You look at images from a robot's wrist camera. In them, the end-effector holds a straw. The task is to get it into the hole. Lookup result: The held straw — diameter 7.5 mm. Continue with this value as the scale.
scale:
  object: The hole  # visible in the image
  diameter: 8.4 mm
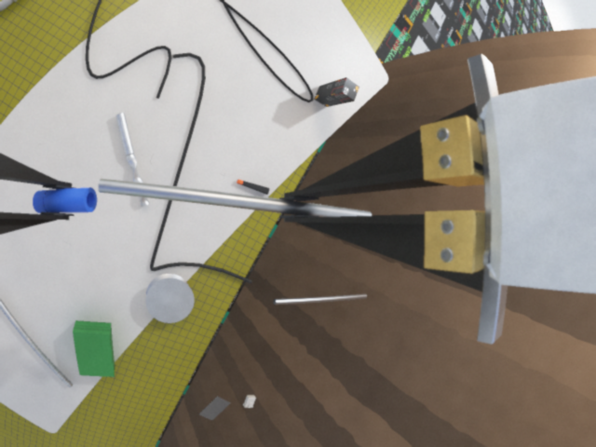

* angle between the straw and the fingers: 73 deg
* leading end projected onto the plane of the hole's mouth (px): (91, 185)
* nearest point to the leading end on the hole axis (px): (100, 199)
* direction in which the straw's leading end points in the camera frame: [-0.95, -0.11, -0.29]
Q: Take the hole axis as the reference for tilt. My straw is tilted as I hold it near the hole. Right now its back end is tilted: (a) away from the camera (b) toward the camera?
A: a
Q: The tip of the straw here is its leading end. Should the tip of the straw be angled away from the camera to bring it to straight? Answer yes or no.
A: yes
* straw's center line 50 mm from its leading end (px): (189, 195)
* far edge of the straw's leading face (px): (102, 185)
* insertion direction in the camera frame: [-1.00, 0.00, -0.08]
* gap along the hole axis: 6.4 mm
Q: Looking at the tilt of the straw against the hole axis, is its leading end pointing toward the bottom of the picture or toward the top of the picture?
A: up
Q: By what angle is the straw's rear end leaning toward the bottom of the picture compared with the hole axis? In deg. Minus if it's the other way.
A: 7
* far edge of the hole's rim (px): (94, 199)
